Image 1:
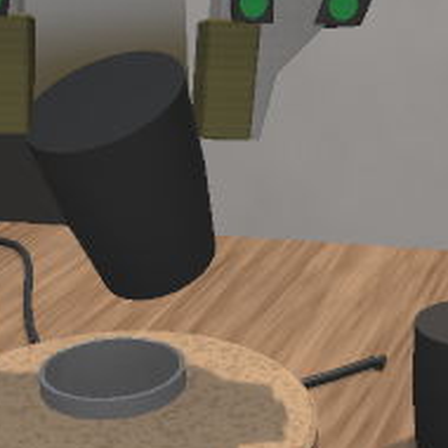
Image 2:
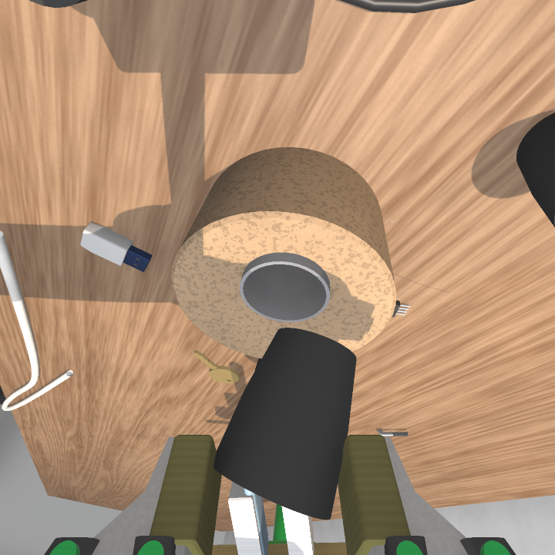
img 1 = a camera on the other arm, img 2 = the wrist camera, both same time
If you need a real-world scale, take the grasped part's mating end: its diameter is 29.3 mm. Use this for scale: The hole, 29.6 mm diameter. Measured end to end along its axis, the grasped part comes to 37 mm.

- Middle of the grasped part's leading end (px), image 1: (158, 260)
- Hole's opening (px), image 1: (111, 366)
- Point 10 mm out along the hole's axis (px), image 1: (107, 324)
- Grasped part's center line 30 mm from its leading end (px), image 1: (113, 135)
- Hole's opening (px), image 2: (284, 294)
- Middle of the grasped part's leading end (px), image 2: (315, 346)
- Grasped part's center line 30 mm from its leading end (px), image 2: (279, 455)
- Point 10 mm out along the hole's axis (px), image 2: (280, 317)
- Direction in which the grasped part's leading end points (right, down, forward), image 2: [0.35, -0.83, 0.42]
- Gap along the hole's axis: 21.8 mm
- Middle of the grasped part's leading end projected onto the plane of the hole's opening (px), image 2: (317, 291)
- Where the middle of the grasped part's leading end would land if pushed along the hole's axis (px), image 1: (163, 356)
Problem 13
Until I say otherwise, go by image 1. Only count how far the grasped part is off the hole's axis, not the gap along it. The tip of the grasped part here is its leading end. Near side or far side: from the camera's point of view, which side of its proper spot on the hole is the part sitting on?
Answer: Far side
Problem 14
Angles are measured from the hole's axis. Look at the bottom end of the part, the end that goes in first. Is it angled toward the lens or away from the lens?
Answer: away
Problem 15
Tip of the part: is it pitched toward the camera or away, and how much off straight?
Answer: Away, 17°
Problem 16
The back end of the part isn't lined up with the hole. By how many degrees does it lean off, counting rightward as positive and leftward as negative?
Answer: -14°
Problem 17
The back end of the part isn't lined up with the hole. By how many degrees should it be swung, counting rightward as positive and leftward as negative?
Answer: +14°
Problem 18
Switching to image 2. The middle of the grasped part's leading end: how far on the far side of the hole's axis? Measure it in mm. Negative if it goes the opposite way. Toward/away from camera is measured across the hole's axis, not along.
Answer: -3.4
